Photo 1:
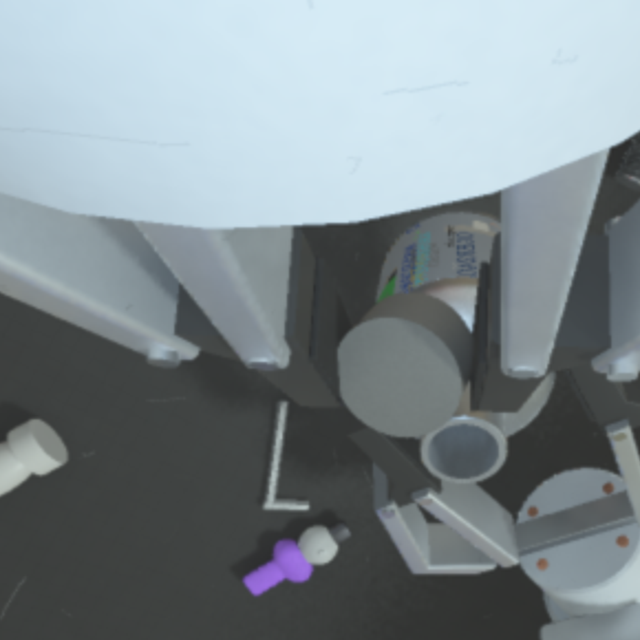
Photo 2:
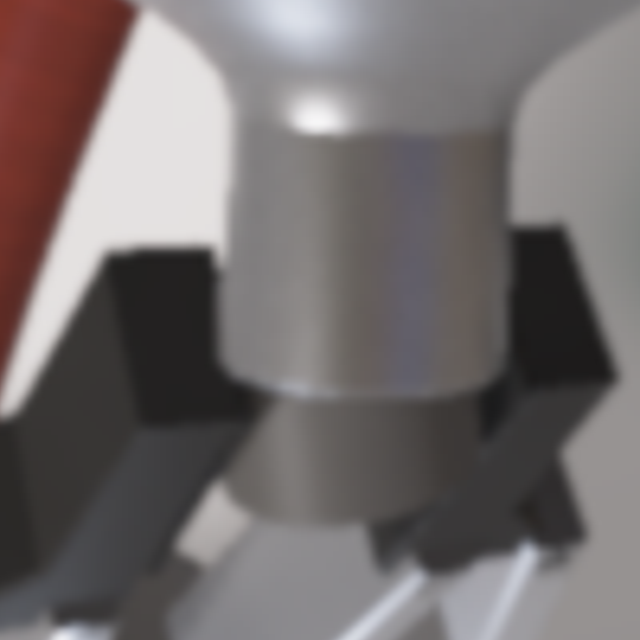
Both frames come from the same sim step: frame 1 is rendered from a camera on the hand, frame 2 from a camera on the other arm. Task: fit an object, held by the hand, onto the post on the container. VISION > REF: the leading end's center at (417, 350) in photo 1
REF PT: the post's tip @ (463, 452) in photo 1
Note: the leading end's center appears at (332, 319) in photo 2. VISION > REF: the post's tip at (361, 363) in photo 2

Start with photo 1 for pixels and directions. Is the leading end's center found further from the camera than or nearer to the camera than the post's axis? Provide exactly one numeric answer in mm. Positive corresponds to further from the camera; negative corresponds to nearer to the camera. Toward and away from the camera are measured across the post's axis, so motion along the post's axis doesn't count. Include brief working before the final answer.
Photo 1: leading end at (417, 350), post at (463, 452)
Photo 2: leading end at (332, 319), post at (361, 363)
Let g be the gap along the axis, d the offset away from photo 1's camera, and s the offset to the right in photo 1
s ≈ -10.8 mm
In photo 1 it looks -21.8 mm out along the axis: 0.65 g + 0.76 d + 0.04 s = -21.8
In photo 2 it looks -4.0 mm out along the axis: 0.97 g + 0.21 d + 0.09 s = -4.0
Solving: g = 3.6 mm, d = -31.2 mm
Answer: -31.2
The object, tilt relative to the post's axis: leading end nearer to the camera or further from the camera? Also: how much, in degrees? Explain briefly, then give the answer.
Leading end at (417, 350)
10 mm back along its center line: (403, 370)
If it were straight, that would be at (415, 376)
The difference has a component of 5.1 px nearer to the camera
At about 4.26 px/mm, that's 5.1 / 4.26 = 1.2 mm
Its back end leans asin(1.2 / 10) = 7° that way, so its leading end points further from the camera
Answer: 7° further
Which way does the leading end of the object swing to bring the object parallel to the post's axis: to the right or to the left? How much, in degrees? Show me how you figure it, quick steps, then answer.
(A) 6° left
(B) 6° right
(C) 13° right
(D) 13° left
Leading end at (417, 350)
10 mm back along its center line: (403, 370)
If it were straight, that would be at (415, 376)
The difference has a component of 11.4 px to the left
At about 5.07 px/mm, that's 11.4 / 5.07 = 2.2 mm
Its back end leans asin(2.2 / 10) = 13° that way, so its leading end points to the right
Answer: D
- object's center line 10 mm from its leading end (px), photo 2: (345, 415)
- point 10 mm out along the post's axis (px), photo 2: (356, 492)
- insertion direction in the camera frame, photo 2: [0.05, -0.99, -0.10]
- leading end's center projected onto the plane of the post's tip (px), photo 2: (333, 281)
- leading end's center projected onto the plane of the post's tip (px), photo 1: (417, 341)
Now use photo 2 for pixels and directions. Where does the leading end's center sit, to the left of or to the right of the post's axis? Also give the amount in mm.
2.6 mm left
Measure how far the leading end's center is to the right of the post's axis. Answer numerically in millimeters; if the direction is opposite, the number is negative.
-2.6
